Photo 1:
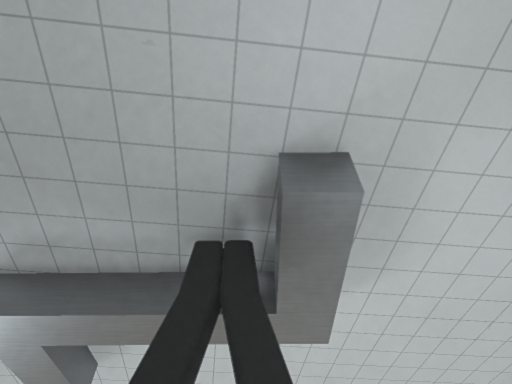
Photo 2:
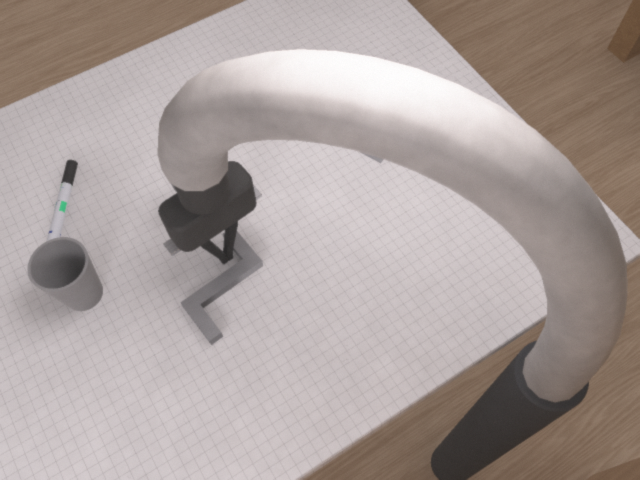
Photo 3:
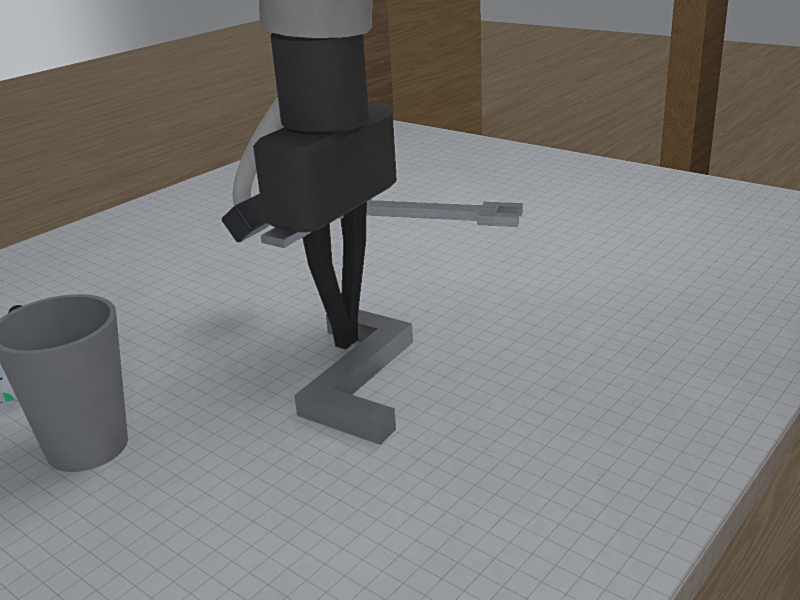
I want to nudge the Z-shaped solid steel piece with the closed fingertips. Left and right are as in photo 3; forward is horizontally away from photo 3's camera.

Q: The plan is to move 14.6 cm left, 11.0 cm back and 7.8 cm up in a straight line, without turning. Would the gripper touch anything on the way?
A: Yes
